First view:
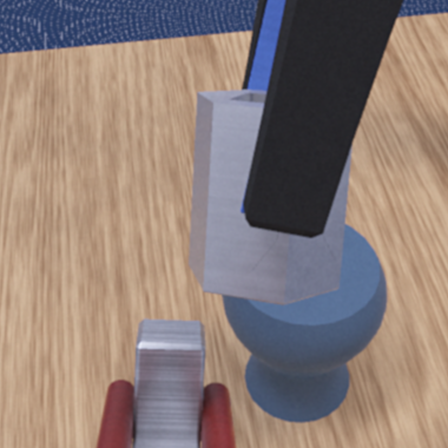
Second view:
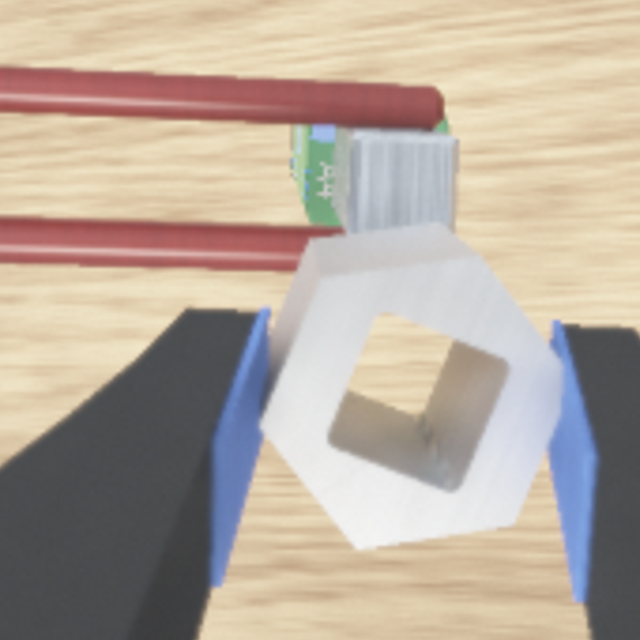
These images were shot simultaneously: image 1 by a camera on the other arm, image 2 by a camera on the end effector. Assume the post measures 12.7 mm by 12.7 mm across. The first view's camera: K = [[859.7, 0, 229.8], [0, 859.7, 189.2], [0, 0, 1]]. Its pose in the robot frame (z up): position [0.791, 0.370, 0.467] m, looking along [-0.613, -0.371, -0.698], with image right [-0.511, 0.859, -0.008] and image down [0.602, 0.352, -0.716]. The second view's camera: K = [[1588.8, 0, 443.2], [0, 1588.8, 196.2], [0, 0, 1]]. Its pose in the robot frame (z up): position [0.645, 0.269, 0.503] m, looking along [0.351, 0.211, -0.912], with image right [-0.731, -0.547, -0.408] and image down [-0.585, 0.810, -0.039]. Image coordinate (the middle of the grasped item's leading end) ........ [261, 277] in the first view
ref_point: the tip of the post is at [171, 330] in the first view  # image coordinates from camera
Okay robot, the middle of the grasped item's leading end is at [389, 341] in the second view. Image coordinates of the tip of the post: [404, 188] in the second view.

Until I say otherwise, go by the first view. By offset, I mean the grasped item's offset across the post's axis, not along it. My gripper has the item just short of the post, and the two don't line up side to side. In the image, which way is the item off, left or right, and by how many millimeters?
Right, 16 mm
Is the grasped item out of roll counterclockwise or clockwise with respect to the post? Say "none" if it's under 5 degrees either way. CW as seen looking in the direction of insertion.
Clockwise
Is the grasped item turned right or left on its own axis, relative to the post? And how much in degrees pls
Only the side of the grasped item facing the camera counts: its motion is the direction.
20 degrees left
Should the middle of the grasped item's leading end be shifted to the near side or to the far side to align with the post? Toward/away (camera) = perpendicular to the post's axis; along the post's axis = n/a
Far side
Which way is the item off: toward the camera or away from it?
Toward the camera, 1 mm.
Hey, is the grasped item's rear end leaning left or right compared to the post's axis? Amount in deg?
0 degrees
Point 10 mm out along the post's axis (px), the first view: [173, 280]
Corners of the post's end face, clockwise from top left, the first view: [143, 319], [199, 320], [201, 343], [141, 341]
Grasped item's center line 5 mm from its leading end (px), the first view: [263, 251]
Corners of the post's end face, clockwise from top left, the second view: [360, 140], [452, 144], [448, 236], [356, 233]
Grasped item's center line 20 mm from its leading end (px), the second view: [405, 376]
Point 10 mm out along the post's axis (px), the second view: [412, 195]
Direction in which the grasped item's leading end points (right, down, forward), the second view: [-0.12, -0.08, 0.99]
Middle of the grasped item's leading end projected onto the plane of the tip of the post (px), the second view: [380, 324]
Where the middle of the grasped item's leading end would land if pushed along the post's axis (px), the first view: [257, 338]
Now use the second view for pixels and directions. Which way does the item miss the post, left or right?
left
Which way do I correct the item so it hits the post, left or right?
right
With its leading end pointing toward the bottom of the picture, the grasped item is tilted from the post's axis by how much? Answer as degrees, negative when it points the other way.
0
